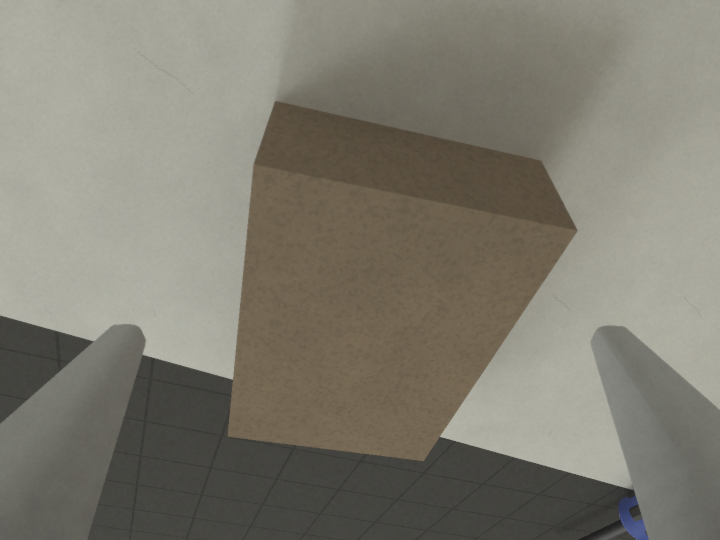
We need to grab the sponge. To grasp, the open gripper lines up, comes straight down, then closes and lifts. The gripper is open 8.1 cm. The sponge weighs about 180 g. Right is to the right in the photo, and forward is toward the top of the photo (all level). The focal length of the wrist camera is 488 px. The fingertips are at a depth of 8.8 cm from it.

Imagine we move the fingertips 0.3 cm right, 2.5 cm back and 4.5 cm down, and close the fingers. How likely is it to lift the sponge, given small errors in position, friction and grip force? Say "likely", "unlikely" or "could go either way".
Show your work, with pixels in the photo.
Open fingertips: [233, 269] and [518, 270]
Their height above the table: 1.2 cm
Way in: clear.
The fingers overlap it by 1.8 cm from their tips.
Width at the pads: 7.3 cm
Once gripped, the pads press on it about 15° from head-on.
Weight: about 180 g
Center of mass: [364, 316], 1.6 cm horizontally from the middle of where it's gripped
The pads can hold that.
Answer: likely
